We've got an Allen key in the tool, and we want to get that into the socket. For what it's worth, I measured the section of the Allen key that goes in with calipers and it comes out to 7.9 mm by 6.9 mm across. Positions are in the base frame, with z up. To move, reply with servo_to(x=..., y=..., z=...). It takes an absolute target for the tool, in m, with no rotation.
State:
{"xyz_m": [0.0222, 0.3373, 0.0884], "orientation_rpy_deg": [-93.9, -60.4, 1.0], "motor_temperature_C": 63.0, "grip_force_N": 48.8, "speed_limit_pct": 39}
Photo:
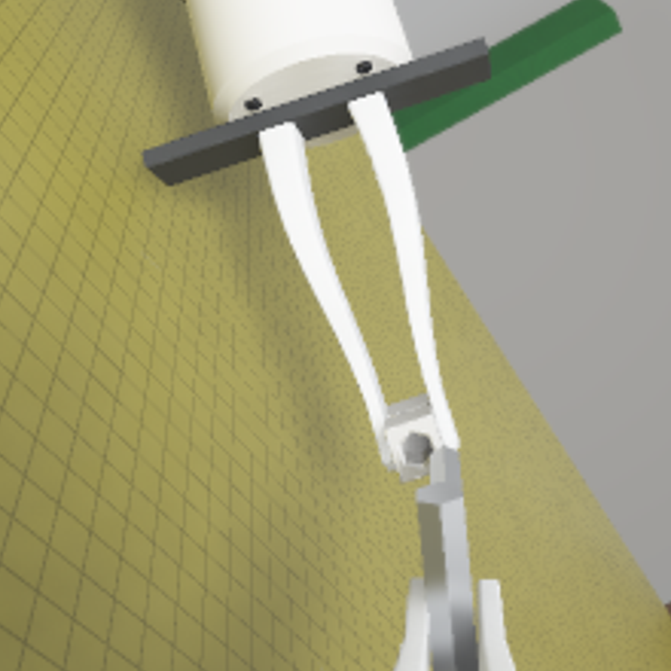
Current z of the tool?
0.0884 m

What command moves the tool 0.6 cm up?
servo_to(x=0.0222, y=0.3373, z=0.0944)
